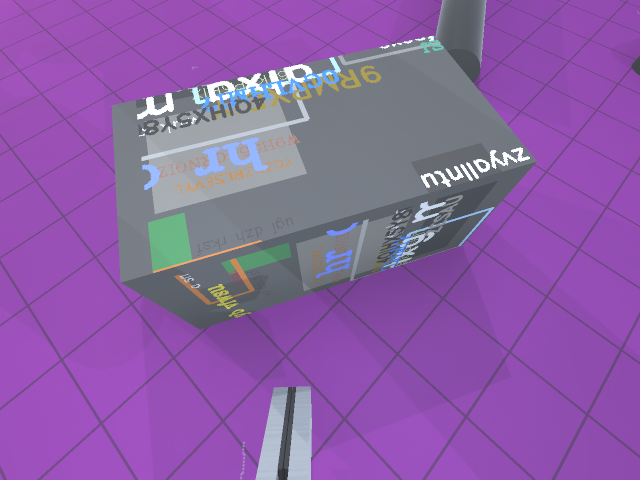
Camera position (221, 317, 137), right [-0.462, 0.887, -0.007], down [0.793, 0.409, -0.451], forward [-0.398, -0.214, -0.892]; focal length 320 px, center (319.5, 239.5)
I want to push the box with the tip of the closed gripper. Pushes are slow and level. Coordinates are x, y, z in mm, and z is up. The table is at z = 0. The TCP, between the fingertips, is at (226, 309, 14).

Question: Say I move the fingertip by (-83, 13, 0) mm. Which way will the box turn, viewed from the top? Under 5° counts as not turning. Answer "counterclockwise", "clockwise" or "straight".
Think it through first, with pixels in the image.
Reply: The push goes from (293, 404) to (414, 229).
In the image, it goes mostly up.
The center of mass is at (313, 185). Projected to the push's height, it's at (314, 206).
The push's line passes right of the center of mass.
Pushing up, right of the center of mass, turns it counterclockwise.
Answer: counterclockwise
